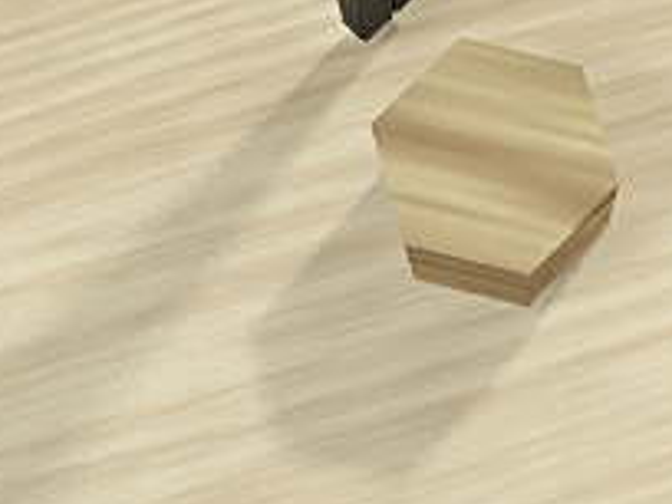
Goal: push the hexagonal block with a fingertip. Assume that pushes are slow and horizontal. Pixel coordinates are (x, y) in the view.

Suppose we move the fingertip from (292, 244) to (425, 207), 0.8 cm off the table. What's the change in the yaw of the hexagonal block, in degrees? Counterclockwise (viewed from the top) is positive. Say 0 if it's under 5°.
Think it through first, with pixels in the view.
In the view, it goes mostly right.
The center of mass is at (494, 176). Projected to the push's height, it's at (495, 187).
The push's line passes through the center of mass.
Pushing right, through the center of mass, slides it with almost no turn.
Answer: 0
